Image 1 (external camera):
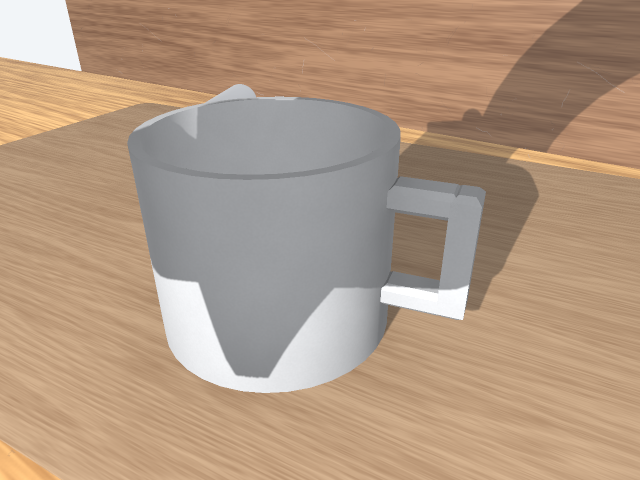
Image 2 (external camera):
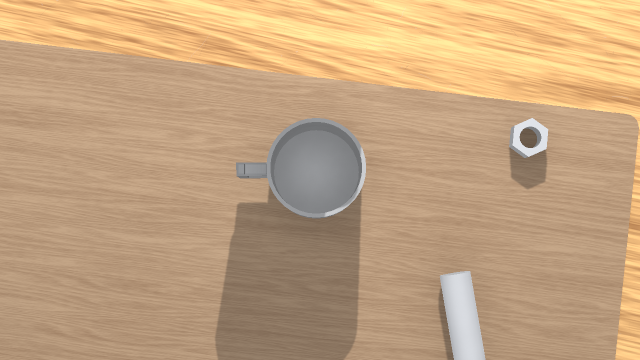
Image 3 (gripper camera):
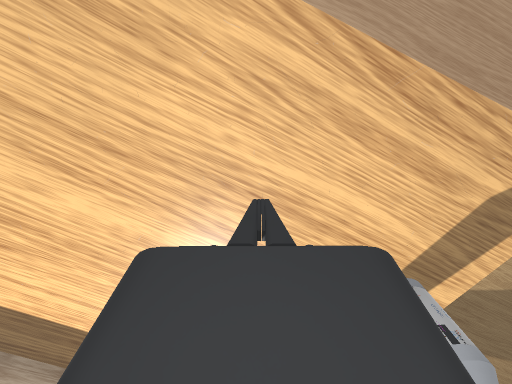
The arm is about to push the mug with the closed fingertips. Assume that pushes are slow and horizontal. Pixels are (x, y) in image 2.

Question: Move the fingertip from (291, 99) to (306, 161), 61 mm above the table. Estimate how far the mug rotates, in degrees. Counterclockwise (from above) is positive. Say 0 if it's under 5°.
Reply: 0
